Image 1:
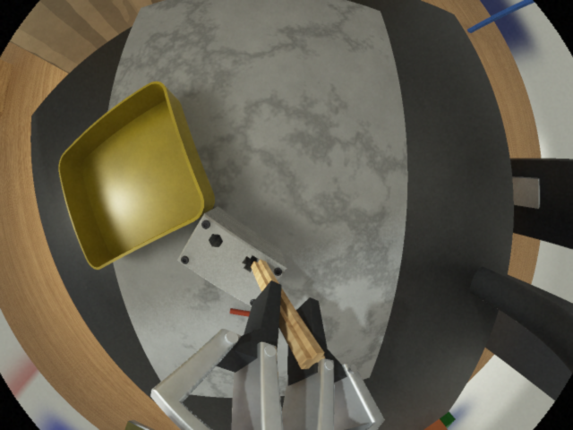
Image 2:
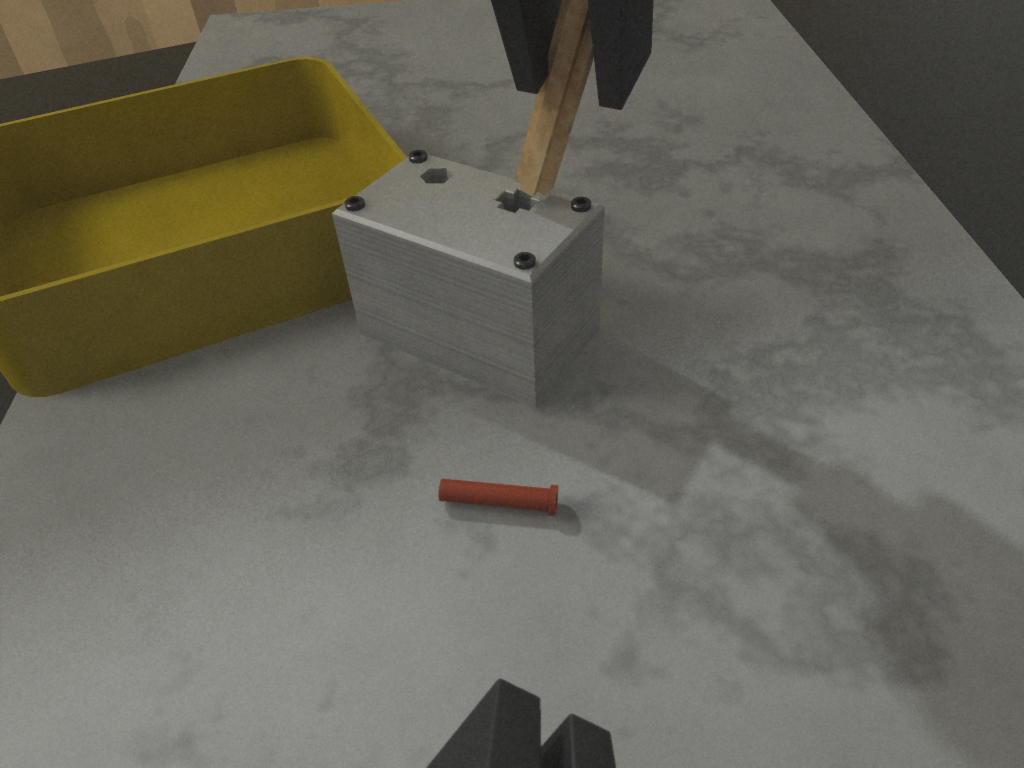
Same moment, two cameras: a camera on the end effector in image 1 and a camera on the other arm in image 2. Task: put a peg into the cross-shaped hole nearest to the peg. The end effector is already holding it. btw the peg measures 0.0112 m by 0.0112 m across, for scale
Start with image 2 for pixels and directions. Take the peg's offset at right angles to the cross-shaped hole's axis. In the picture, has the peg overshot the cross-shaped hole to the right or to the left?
It has overshot to the right.

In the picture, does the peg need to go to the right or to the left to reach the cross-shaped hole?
It needs to go to the left.

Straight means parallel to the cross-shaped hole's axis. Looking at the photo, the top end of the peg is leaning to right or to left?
right

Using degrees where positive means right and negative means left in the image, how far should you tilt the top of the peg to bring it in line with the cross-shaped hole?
-14°

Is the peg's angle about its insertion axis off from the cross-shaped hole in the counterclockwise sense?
Yes.

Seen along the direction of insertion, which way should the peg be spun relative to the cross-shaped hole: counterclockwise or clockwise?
It should be spun clockwise.

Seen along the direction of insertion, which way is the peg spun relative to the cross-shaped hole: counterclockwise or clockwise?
It's spun counterclockwise.

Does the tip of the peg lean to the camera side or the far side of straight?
It leans to the far side, by 8°.

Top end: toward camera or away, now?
toward

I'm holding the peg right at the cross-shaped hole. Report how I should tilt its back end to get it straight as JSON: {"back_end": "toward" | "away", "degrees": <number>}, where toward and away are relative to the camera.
{"back_end": "away", "degrees": 8}
